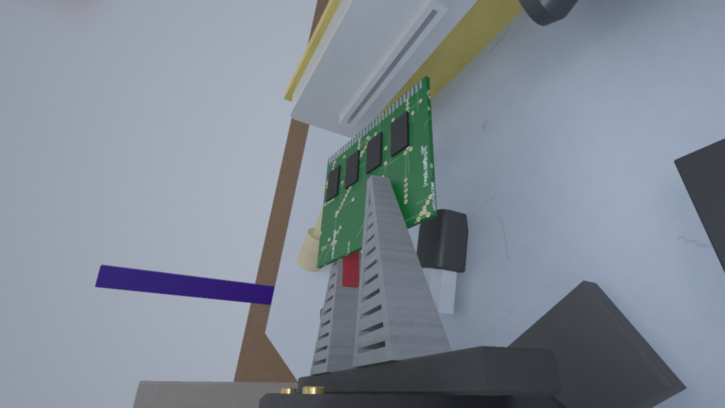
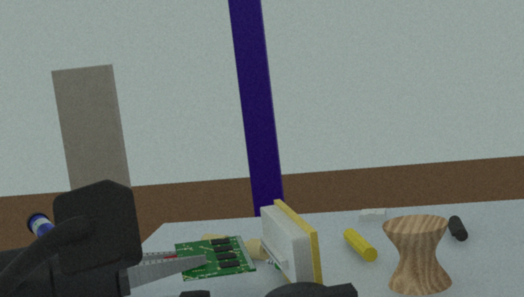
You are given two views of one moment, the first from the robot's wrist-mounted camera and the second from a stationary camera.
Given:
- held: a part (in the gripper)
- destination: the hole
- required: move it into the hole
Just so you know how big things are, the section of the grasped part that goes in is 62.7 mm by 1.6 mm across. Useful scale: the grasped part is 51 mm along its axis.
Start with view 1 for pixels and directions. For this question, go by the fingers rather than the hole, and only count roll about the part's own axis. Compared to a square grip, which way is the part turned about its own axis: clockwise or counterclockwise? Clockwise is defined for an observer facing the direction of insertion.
clockwise
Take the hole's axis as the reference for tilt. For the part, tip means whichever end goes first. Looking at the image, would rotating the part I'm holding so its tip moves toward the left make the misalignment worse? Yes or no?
No
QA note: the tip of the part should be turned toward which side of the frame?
Left
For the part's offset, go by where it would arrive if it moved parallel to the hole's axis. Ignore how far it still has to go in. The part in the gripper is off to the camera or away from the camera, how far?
Away from the camera, 10.4 mm.
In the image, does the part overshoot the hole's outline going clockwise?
Yes.
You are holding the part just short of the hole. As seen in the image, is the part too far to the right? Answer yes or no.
No
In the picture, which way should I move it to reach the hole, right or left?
right
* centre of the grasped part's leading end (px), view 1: (370, 124)
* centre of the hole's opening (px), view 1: (384, 76)
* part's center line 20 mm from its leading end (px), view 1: (369, 166)
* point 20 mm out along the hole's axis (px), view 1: (385, 117)
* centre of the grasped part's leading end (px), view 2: (247, 252)
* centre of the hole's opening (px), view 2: (270, 252)
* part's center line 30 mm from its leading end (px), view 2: (207, 257)
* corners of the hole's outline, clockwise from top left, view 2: (261, 240), (280, 263), (280, 266), (261, 242)
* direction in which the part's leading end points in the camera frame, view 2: [0.98, -0.11, 0.19]
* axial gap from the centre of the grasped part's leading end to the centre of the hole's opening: 0.0146 m
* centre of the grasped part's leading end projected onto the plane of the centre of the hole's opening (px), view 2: (266, 248)
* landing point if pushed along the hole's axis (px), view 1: (370, 96)
